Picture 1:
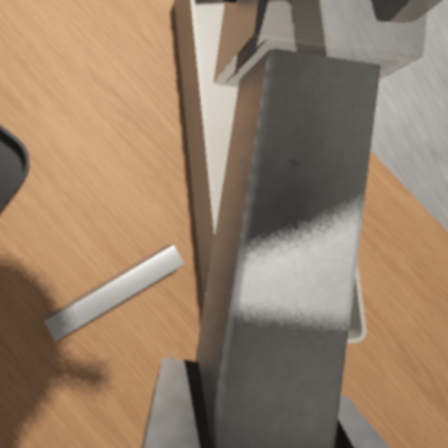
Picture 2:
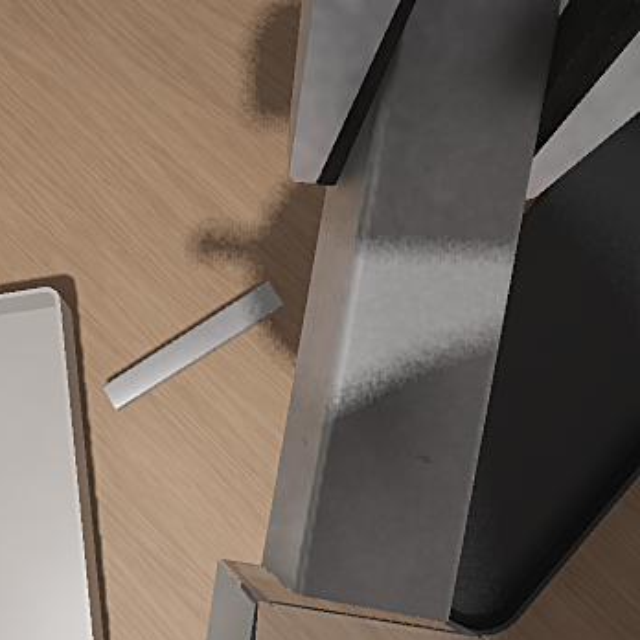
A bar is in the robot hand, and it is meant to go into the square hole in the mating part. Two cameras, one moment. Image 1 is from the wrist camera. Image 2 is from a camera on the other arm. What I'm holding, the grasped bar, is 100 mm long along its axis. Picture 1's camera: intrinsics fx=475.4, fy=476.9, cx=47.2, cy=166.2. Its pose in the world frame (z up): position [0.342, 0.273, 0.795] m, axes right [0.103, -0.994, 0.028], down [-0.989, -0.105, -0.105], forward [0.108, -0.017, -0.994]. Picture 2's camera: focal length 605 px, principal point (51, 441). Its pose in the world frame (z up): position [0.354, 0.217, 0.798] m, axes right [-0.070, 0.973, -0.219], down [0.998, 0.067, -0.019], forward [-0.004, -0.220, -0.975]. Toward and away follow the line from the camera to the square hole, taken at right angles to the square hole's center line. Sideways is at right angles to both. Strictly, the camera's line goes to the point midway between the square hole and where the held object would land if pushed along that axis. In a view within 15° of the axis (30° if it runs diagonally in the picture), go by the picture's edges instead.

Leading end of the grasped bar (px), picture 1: (302, 74)
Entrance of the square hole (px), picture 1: (301, 73)
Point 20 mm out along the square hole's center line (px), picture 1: (286, 199)
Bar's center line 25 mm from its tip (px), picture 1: (279, 237)
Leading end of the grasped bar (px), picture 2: (344, 589)
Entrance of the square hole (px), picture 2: (331, 592)
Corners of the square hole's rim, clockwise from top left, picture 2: (244, 565), (374, 586), (443, 626), (277, 598)
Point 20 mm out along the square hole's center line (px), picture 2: (357, 418)
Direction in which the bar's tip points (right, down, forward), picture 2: [-0.16, 0.99, 0.03]
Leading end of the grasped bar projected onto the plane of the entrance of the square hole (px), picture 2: (342, 597)
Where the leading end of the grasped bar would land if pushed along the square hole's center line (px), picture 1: (303, 68)
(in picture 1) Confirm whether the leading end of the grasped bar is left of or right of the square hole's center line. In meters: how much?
0.0002 m right
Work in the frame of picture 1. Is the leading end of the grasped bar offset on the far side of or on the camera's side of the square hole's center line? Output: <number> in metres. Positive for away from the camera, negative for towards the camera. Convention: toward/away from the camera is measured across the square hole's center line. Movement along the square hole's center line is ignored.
-0.0021
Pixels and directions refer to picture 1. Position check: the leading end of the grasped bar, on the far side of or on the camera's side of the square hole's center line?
Camera's side
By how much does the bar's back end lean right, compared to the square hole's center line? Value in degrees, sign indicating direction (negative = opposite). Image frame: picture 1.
-1
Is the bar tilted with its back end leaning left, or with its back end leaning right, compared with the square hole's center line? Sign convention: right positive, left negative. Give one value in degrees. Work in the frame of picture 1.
-1
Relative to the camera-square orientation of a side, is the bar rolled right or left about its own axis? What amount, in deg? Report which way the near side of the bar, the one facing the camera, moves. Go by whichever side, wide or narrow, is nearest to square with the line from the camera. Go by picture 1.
20° right
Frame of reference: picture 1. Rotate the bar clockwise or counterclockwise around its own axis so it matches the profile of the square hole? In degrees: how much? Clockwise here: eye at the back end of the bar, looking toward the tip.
0°
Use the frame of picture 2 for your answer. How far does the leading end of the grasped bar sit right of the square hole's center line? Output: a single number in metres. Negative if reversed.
0.0013
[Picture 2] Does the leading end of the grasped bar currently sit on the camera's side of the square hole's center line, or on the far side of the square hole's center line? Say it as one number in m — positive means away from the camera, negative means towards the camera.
-0.0017
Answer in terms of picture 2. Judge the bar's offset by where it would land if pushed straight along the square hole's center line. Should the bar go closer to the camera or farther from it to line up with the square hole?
Farther
